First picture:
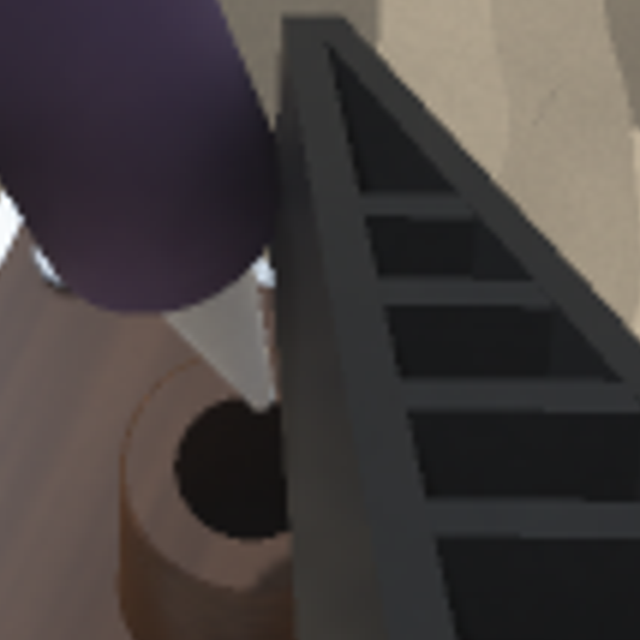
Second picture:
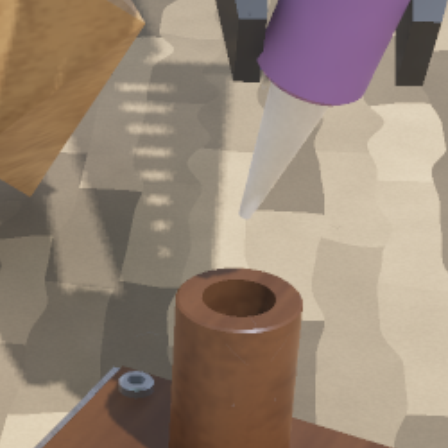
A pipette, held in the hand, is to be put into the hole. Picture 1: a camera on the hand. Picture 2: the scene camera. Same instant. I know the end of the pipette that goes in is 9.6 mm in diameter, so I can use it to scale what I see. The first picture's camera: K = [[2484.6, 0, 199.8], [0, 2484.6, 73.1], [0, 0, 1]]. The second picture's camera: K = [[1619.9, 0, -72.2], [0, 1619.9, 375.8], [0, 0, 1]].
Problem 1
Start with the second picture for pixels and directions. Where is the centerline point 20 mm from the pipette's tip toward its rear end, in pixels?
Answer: (295, 104)
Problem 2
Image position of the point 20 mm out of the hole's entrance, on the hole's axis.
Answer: (247, 179)
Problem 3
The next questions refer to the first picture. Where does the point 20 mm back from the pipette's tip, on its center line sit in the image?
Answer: (186, 248)
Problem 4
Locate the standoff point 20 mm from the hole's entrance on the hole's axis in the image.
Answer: (266, 368)
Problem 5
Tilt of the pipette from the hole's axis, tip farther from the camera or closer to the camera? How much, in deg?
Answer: 5° closer
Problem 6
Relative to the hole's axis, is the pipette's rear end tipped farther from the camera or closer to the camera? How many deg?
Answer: 5° farther
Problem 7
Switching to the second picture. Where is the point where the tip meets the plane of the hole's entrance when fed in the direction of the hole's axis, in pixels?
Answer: (238, 298)
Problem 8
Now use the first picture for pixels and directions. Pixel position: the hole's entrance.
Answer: (250, 467)
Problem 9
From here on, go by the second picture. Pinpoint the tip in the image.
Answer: (244, 215)
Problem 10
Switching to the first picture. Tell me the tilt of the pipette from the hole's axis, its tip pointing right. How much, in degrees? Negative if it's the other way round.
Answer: 18
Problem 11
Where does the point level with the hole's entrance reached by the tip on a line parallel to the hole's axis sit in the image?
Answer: (250, 465)
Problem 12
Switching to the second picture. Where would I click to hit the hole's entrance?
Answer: (238, 297)
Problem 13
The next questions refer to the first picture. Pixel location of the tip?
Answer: (261, 396)
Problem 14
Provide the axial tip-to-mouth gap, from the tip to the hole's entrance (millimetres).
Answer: 14.3
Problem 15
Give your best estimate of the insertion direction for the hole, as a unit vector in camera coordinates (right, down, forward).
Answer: [-0.04, 0.47, 0.88]
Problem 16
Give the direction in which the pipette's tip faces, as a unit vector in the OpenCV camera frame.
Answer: [0.25, 0.56, 0.79]
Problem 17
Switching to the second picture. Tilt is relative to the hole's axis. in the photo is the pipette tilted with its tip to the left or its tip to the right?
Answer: left
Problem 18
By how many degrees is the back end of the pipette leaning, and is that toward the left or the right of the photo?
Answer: 17°, toward the right.
